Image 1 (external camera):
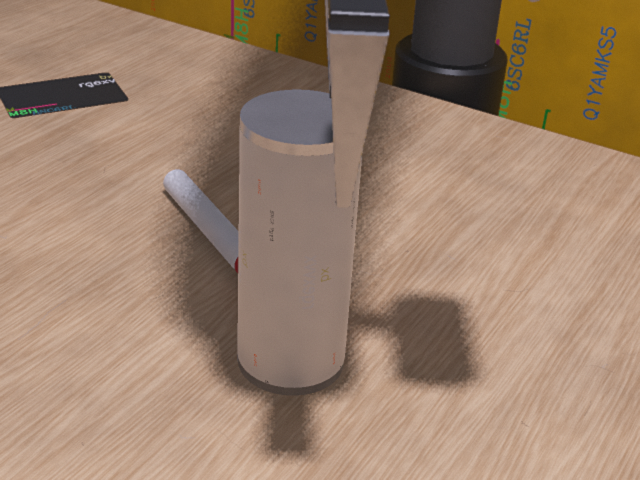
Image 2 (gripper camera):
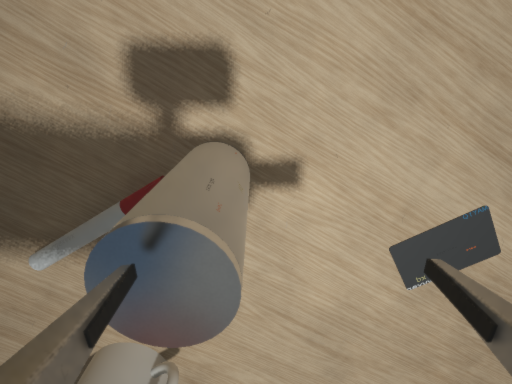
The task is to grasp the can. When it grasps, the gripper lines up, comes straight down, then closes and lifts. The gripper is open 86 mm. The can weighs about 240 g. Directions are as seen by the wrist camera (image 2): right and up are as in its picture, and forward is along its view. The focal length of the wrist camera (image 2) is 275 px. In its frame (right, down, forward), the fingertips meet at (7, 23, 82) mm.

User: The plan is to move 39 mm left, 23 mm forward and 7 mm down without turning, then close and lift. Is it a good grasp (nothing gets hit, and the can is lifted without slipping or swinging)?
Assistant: Yes.
